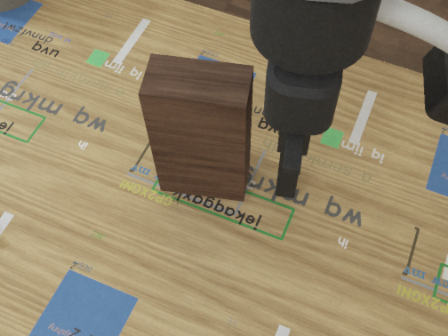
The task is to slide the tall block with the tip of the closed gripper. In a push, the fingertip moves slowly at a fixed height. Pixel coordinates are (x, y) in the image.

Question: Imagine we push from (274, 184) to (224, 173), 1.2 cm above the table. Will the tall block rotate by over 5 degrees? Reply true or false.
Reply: false
